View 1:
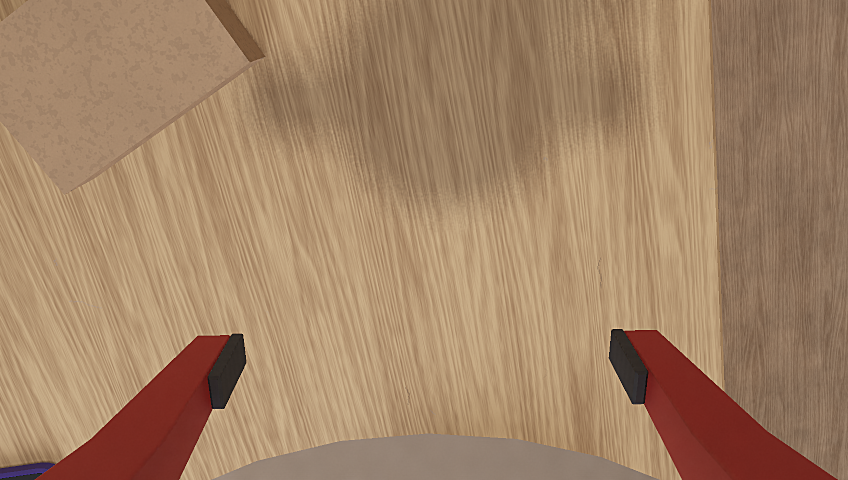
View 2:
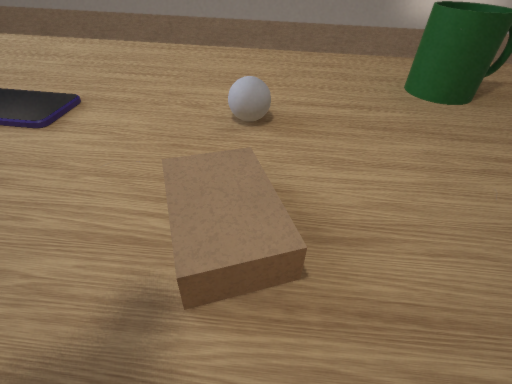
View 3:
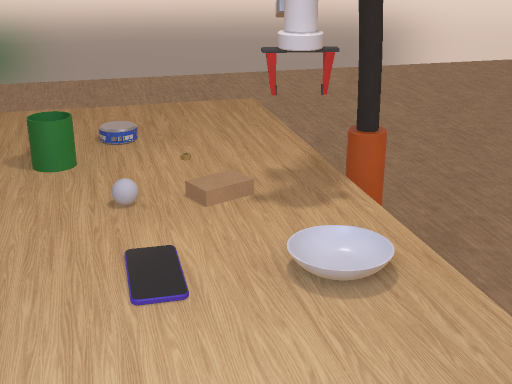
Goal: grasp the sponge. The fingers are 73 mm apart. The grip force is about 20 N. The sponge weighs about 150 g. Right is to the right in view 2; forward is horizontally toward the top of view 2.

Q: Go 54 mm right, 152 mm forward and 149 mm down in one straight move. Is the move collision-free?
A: Yes
